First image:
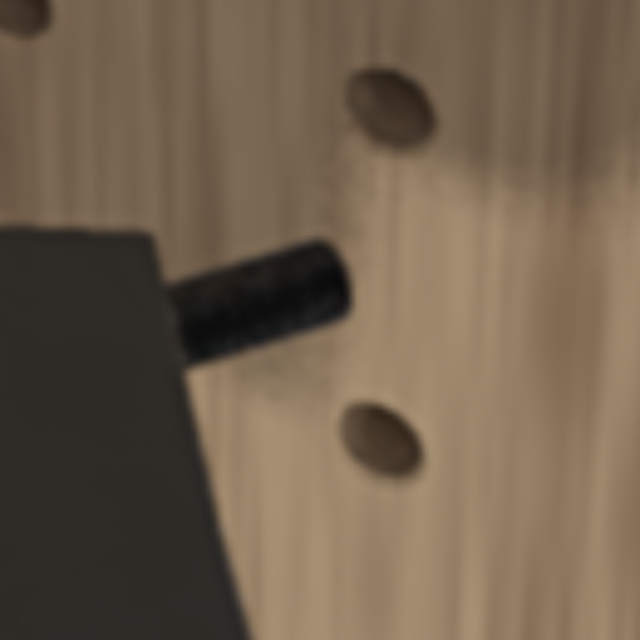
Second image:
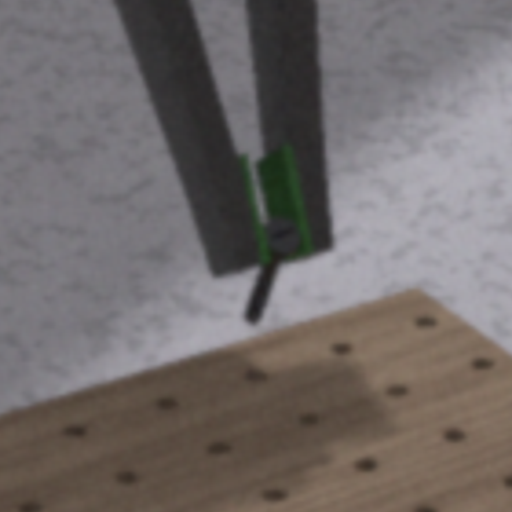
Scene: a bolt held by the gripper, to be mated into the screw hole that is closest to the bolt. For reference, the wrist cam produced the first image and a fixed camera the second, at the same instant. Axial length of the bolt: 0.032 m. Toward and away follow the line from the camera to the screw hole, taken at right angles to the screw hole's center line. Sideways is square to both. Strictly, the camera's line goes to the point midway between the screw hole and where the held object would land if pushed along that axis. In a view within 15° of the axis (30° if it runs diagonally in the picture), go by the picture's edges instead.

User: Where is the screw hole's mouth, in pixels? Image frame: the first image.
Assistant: [386, 111]
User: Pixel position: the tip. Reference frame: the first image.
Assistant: [330, 279]
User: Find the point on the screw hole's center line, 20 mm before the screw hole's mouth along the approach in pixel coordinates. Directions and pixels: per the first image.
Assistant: [226, 364]
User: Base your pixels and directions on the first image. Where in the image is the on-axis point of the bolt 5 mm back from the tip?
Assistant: [240, 307]
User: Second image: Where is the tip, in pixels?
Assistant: [252, 317]
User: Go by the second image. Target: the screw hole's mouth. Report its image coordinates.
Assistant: [255, 374]
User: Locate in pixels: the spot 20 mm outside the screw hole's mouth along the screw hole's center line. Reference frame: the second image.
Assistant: [253, 285]
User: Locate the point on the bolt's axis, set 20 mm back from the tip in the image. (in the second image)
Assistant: [270, 265]
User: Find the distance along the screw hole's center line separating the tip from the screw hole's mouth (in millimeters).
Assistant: 12.1
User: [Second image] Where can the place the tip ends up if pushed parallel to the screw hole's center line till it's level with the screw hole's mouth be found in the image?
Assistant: [252, 370]
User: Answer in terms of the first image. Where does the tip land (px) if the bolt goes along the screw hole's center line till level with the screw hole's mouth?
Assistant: [421, 131]
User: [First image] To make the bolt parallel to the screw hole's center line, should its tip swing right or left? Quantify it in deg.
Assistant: 33° left
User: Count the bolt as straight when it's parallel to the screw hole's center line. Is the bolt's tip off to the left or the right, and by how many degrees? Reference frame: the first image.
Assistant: The right, 33°
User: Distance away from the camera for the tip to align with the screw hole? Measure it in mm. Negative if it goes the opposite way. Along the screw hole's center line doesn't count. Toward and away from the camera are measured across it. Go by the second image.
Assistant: -1.8
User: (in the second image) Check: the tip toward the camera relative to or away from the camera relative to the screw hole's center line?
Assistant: away
